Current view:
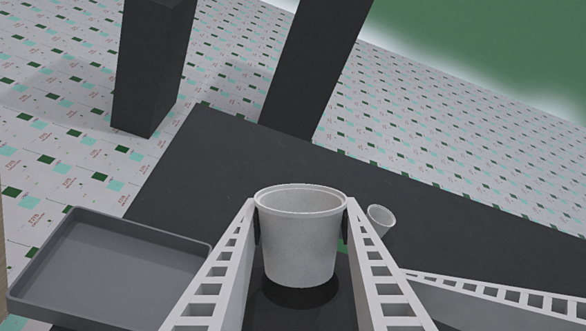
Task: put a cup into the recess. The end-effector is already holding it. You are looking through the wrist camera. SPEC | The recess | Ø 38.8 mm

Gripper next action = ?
Swing the cup's back end 9° to the near side, pivoting on its leading end. Then guide it straight in.
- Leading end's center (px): (299, 269)
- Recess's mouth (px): (299, 281)
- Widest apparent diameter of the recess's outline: 79 px
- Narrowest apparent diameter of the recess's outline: 52 px
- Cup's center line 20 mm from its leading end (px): (300, 231)
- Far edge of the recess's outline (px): (299, 258)
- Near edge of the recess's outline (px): (299, 309)
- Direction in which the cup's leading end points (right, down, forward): [-0.02, 0.97, 0.24]
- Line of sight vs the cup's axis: 62°
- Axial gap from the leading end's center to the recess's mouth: 8.7 mm
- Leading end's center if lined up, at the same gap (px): (299, 267)
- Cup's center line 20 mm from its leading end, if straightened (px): (299, 234)
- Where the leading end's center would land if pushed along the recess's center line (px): (299, 284)
